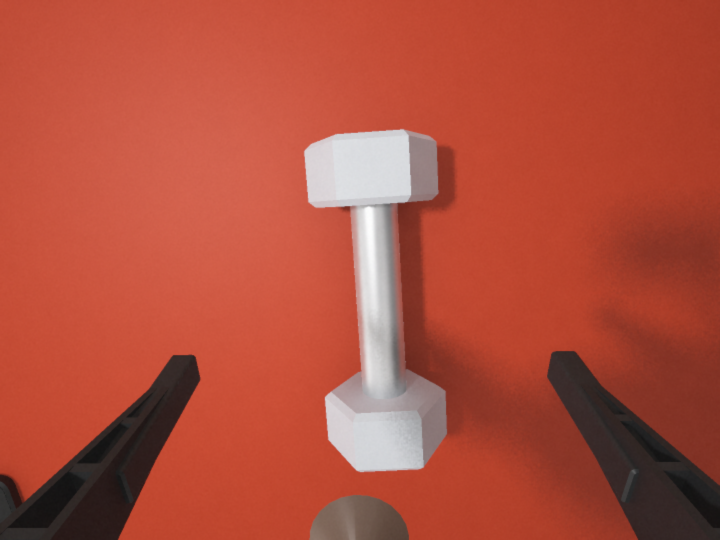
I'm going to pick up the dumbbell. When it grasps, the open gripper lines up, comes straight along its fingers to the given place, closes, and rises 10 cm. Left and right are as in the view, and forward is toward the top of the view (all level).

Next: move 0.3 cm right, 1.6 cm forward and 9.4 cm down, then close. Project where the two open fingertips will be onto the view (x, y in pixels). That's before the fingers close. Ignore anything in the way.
[279, 260] and [474, 257]

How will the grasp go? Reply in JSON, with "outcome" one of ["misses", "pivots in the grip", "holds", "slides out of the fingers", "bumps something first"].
{"outcome": "misses"}
